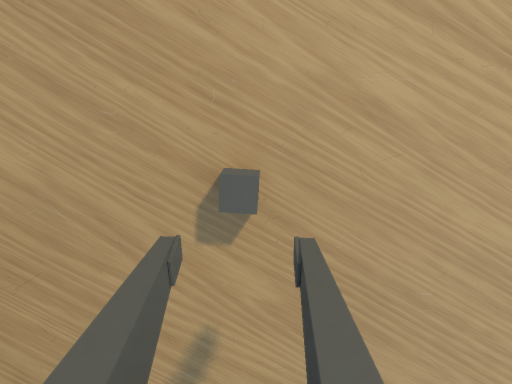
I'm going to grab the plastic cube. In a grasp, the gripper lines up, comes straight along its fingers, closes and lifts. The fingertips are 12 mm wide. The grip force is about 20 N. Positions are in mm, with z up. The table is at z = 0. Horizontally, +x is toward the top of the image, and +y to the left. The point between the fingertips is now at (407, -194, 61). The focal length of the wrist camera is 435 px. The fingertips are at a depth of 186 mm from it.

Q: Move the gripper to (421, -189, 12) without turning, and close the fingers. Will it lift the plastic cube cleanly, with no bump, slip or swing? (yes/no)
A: yes

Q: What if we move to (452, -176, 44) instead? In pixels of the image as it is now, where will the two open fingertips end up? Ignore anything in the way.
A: (145, 137) and (252, 137)

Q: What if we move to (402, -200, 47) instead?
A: (201, 247) and (304, 248)

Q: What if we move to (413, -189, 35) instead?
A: (181, 216) and (279, 217)

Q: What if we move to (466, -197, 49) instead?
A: (188, 105) and (300, 105)

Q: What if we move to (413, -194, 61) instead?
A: (180, 232) and (293, 234)

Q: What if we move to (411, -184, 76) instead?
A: (148, 248) and (269, 250)

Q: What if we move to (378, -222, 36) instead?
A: (249, 285) and (346, 286)

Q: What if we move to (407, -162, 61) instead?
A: (106, 245) and (217, 247)
